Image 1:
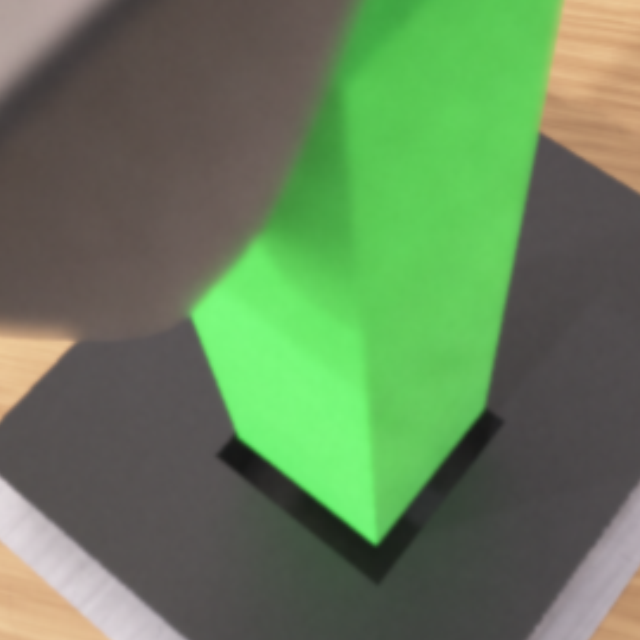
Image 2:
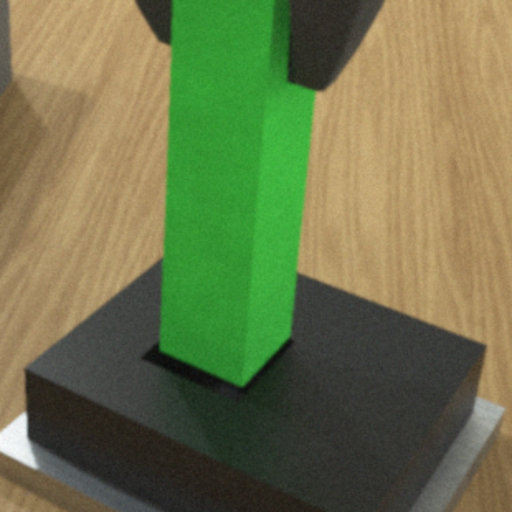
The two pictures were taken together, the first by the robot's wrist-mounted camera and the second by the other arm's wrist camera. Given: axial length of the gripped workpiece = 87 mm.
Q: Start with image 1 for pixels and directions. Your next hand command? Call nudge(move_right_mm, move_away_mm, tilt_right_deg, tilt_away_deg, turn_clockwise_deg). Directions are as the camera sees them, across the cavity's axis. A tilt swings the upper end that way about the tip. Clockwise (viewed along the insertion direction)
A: nudge(-0.3, -1.3, 0, 0, 0)
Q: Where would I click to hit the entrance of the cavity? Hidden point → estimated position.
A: (360, 438)
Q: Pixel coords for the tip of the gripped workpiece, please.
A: (361, 422)
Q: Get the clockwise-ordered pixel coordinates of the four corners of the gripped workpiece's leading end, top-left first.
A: (348, 311), (483, 408), (376, 544), (239, 437)
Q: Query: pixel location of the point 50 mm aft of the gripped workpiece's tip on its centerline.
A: (344, 216)
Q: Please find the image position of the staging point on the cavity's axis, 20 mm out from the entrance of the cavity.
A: (354, 378)
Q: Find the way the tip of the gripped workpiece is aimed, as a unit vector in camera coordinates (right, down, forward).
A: [0.04, 0.44, 0.90]
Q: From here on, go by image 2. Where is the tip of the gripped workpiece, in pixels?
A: (225, 343)
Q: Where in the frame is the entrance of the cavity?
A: (219, 349)
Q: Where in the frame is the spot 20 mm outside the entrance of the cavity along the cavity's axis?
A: (224, 273)
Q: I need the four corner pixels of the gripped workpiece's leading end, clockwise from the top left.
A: (159, 350), (211, 303), (290, 336), (242, 387)
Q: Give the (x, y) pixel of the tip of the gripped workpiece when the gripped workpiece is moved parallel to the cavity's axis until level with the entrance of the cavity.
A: (225, 349)
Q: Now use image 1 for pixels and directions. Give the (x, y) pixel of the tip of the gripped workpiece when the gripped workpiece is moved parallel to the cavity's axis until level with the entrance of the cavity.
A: (362, 427)
